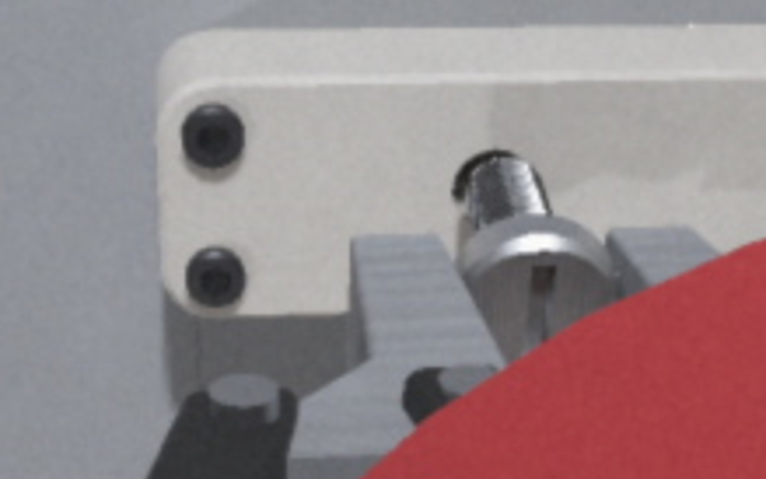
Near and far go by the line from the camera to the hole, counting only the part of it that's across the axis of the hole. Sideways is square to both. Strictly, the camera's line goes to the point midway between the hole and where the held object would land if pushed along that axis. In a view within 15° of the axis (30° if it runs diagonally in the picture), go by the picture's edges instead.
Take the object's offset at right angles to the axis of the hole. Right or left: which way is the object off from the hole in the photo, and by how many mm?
Right, 0.8 mm
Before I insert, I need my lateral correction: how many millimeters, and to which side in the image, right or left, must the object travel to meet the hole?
0.8 mm, left
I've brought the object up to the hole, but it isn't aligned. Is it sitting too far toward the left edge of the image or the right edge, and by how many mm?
The right edge, 0.8 mm
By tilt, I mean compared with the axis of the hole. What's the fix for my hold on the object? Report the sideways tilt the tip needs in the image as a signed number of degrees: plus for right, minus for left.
-6°
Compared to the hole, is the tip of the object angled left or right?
Right.
